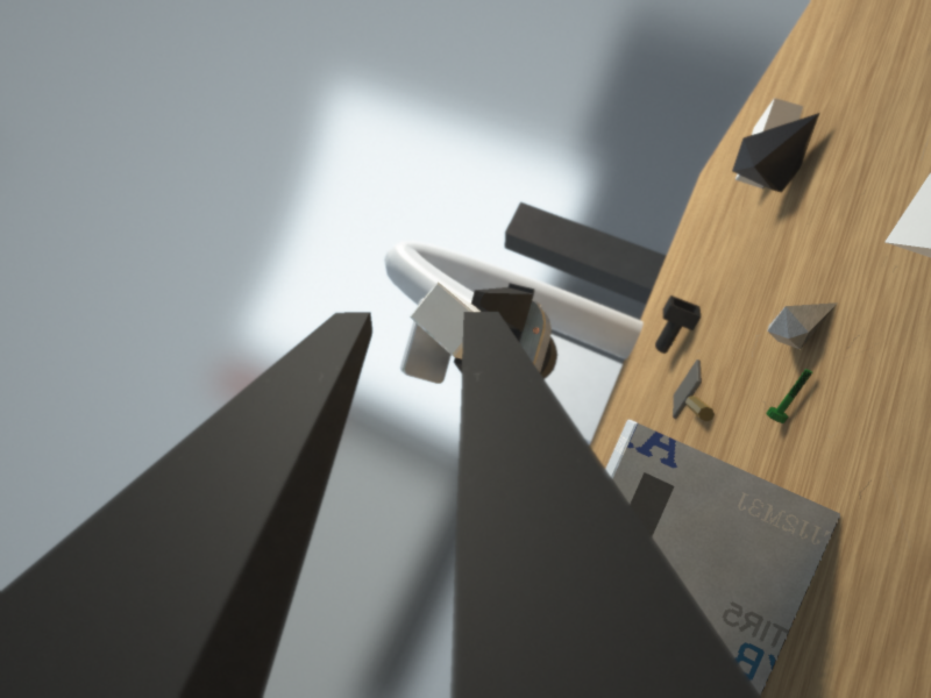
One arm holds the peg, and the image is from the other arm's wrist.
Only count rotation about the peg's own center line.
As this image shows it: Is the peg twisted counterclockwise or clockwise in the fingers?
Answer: clockwise
